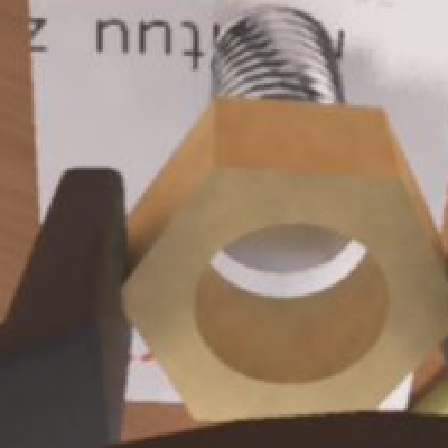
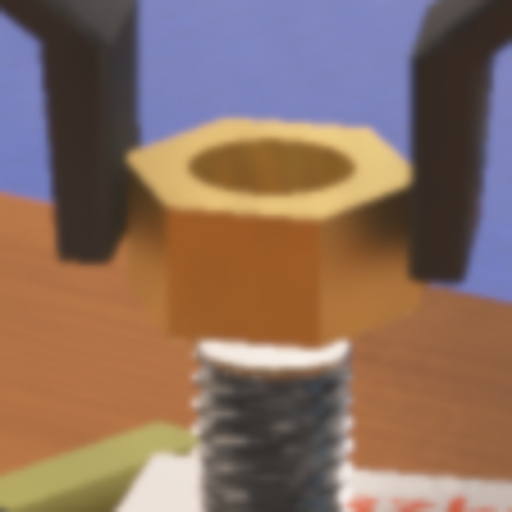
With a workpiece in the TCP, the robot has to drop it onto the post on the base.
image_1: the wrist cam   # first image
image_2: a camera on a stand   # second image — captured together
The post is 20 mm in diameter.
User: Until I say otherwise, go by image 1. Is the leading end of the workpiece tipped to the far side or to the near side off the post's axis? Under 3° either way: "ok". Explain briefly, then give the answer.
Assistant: If it were straight, the workpiece would be seen about 36° from end-on
It's seen about 31° from end-on
Its rear end leans 36 - 31 = 5° to the near side, so its leading end points to the far side
Answer: Far side
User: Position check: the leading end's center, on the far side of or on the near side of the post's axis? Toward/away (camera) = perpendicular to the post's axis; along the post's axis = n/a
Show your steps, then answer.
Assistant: Image 1: leading end at [285, 224], post at [284, 216]
Image 2: leading end at [271, 297], post at [273, 343]
Let g be the gap along the axis, d the offset away from image 1's camera, and s the offset to the right in image 1
s ≈ 0.1 mm
In image 1 it looks 0.9 mm out along the axis: 0.58 g + 0.82 d = 0.9
In image 2 it looks 5.6 mm out along the axis: 0.95 g + 0.31 d + 0.02 s = 5.6
Solving: g = 7.2 mm, d = -4.0 mm
Answer: Near side
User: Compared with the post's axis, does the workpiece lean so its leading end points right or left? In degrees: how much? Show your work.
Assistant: Leading end at [285, 224]
10 mm back along its center line: [289, 271]
If it were straight, that would be at [288, 277]
The difference has a component of 0.6 px right
At about 9.13 px/mm, that's 0.6 / 9.13 = 0.1 mm
Its rear end leans asin(0.1 / 10) = 1° that way, so its leading end points left
Answer: 1° left
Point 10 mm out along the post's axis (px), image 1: [287, 265]
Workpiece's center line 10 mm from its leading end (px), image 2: [271, 220]
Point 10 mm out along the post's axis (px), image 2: [274, 265]
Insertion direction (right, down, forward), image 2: [0.00, 0.99, 0.16]
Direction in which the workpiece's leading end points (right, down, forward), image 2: [0.01, 0.97, 0.23]
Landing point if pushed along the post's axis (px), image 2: [270, 353]
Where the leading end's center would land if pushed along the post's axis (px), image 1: [283, 190]
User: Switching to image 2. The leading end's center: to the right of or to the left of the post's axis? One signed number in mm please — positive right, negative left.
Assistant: -0.3
